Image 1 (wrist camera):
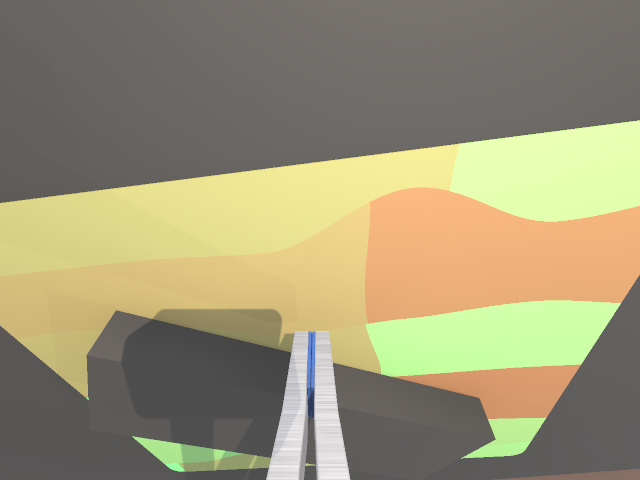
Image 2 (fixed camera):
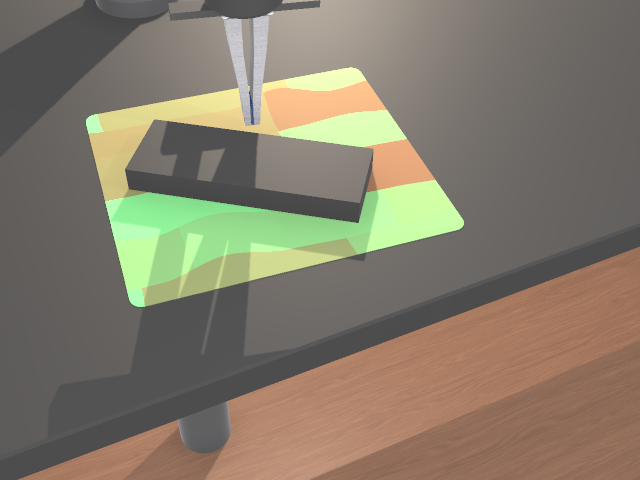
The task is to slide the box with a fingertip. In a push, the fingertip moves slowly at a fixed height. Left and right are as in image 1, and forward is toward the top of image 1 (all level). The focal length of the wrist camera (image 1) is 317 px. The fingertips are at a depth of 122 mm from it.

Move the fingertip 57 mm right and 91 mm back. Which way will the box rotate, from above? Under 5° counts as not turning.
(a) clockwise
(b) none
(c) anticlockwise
a

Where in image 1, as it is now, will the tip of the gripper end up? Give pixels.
(416, 443)

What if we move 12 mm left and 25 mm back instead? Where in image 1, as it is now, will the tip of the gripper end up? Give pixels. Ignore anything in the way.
(284, 381)
